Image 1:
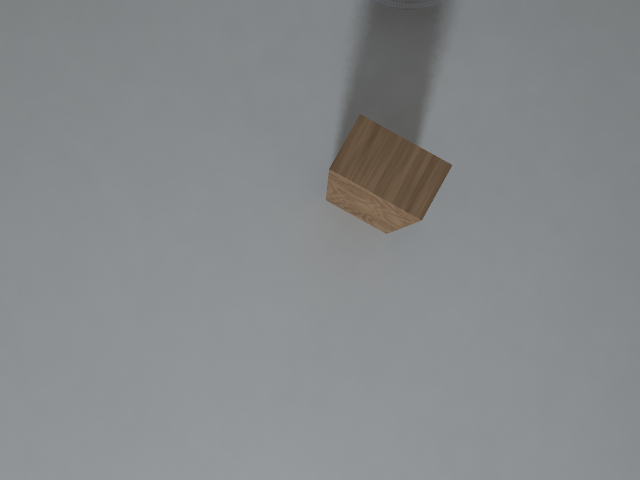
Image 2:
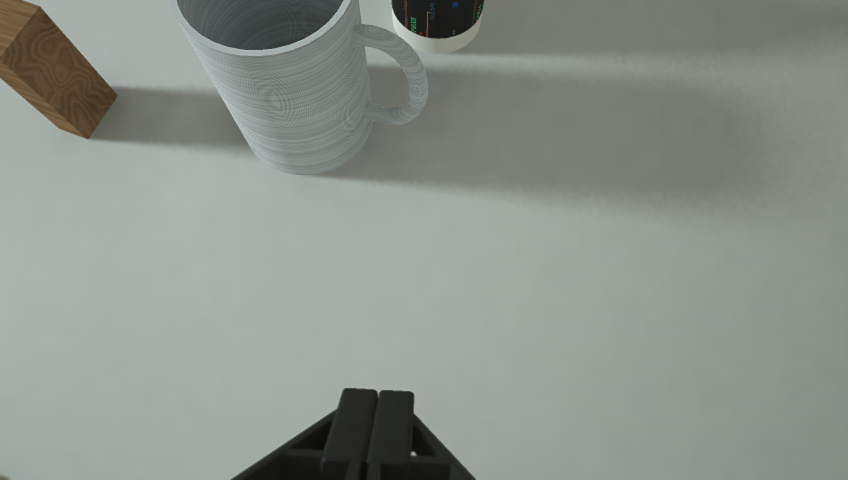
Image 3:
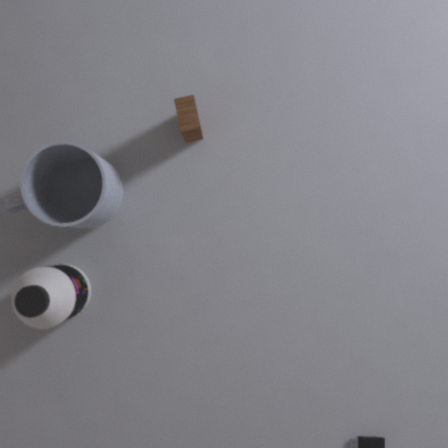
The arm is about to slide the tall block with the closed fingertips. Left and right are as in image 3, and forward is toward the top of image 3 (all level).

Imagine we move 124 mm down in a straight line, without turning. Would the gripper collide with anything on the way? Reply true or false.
false
